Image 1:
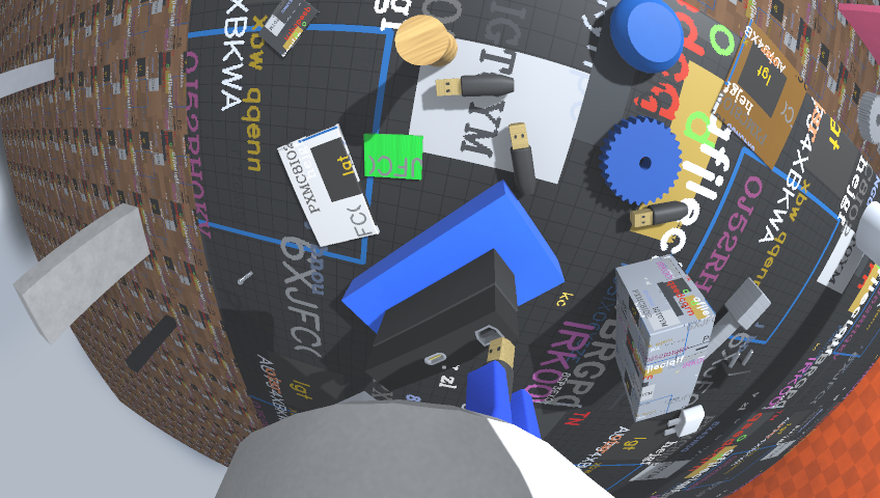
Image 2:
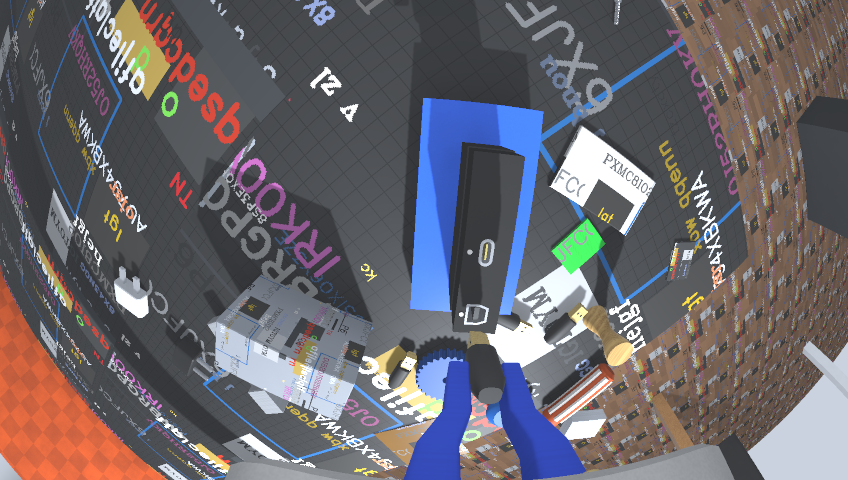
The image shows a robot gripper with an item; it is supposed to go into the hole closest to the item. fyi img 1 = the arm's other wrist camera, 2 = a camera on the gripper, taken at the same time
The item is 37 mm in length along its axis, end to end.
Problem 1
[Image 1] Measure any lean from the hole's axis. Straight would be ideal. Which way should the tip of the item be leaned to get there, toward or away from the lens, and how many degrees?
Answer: Away from the lens, 5°
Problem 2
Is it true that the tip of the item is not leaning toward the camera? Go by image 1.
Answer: No
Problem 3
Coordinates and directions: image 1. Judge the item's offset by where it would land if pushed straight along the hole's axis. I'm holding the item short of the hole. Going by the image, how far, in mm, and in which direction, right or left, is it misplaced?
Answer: 5.3 mm, right
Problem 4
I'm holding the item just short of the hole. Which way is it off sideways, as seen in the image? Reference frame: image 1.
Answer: Right.
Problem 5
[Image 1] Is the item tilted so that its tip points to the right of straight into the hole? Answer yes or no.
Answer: yes
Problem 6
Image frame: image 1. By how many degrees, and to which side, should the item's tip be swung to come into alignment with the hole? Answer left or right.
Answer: 7 degrees, left
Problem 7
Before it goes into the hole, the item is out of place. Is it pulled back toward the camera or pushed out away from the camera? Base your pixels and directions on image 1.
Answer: Pulled back
